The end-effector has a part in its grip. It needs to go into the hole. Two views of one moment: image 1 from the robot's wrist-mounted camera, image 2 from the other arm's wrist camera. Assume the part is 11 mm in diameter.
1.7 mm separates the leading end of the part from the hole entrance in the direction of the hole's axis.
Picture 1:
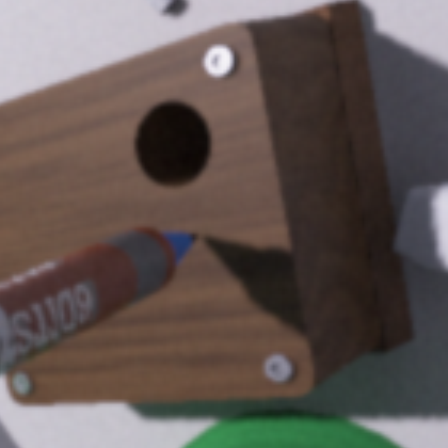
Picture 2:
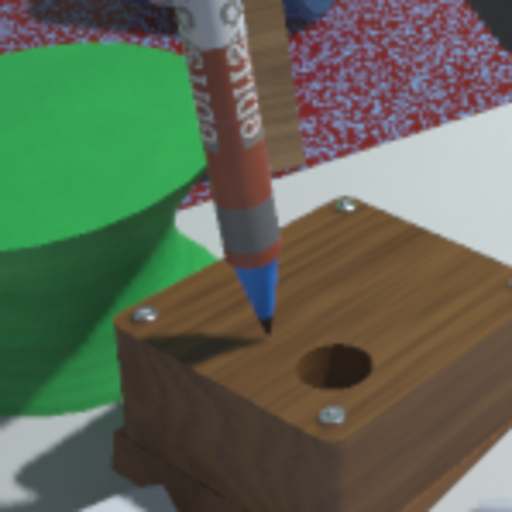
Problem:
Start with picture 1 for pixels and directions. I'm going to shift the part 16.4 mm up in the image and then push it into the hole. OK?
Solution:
No. Swing the part's tail end 7° away from the camera, pivoting on its leading end. Then make that move, and push it straight in.
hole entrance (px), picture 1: [171, 144]
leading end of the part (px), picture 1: [194, 236]
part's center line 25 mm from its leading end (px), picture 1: [131, 266]
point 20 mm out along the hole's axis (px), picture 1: [106, 162]
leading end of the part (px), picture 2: [268, 333]
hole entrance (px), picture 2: [334, 366]
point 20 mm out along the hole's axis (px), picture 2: [332, 281]
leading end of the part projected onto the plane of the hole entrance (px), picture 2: [268, 340]
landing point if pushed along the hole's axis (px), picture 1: [200, 234]

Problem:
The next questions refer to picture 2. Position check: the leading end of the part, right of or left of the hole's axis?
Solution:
left

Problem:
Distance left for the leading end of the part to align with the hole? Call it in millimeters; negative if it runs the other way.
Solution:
-12.6
